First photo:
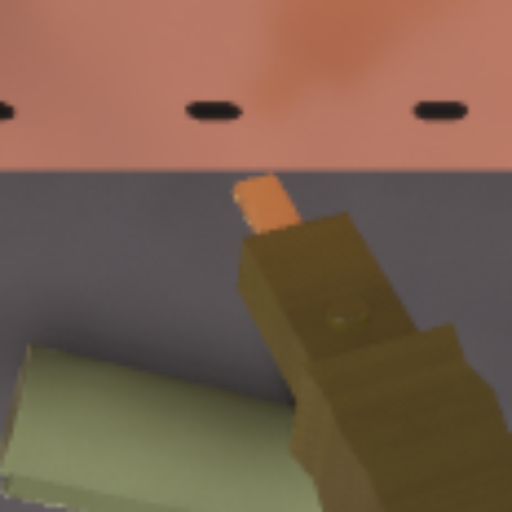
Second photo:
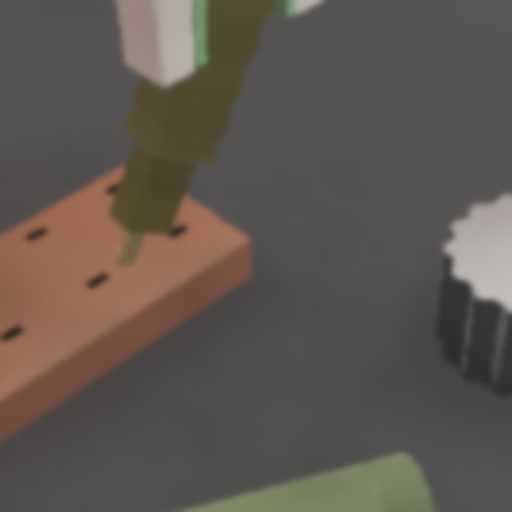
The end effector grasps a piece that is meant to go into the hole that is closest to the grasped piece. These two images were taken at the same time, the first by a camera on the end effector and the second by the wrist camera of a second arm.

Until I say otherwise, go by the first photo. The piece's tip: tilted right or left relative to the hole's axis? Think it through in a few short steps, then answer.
Tip at (254, 184)
30 mm back along its center line: (401, 443)
If it were straight, that would be at (218, 477)
The difference has a component of 176.8 px right
At about 12.64 px/mm, that's 176.8 / 12.64 = 14.0 mm
Its tail end leans asin(14.0 / 30) = 28° that way, so its tip points left
=> Left
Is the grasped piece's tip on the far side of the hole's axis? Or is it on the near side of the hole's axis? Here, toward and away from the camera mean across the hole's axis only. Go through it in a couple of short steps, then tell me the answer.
The first photo: tip at (254, 184), hole at (213, 111)
The second photo: tip at (124, 263), hole at (97, 280)
Let g be the gap along the axis, d the offset away from the first photo's camera, and s the offset to the right in the first photo
s ≈ 4.4 mm
In the first photo it looks 5.8 mm out along the axis: 0.74 g + 0.67 d - 0.01 s = 5.8
In the second photo it looks 2.6 mm out along the axis: 0.74 g - 0.63 d + 0.25 s = 2.6
Solving: g = 4.9 mm, d = 3.3 mm
=> Far side
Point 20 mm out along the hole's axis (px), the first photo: (187, 292)
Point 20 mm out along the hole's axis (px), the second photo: (88, 197)
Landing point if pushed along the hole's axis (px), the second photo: (126, 283)
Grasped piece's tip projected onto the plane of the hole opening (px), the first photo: (259, 143)
